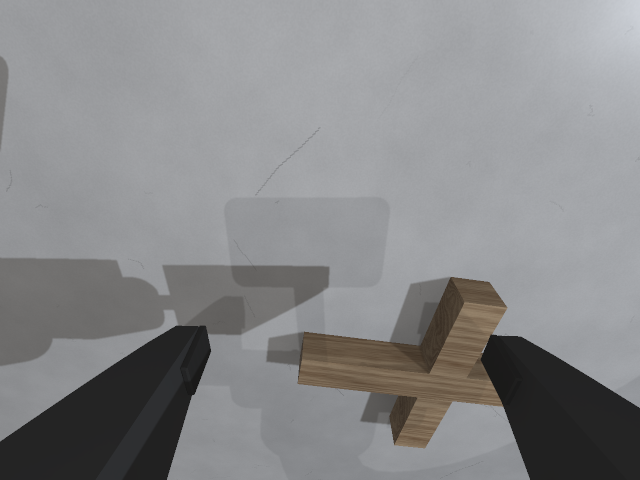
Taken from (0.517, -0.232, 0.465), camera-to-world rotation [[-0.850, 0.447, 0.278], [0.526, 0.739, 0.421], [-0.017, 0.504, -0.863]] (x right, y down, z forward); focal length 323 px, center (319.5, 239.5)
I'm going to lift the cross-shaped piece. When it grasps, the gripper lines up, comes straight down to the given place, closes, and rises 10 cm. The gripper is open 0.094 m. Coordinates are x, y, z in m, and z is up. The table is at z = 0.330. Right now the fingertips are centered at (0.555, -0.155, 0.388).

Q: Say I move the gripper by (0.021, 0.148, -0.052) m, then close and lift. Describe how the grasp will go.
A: It's held firmly, and lifts cleanly.
